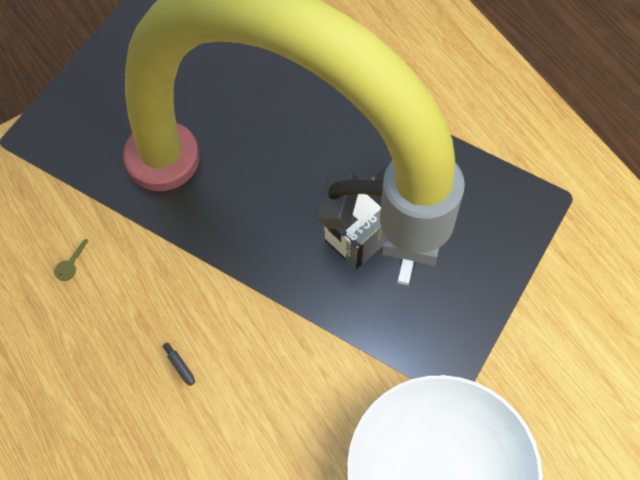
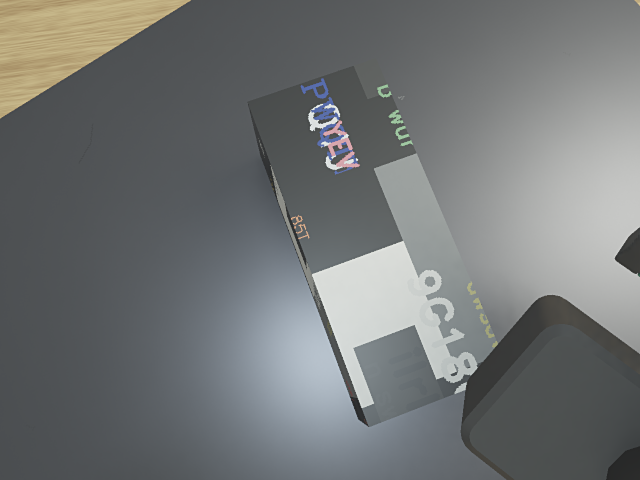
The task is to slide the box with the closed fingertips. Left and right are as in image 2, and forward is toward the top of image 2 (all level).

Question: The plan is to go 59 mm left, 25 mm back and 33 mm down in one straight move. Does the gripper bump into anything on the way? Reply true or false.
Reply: true
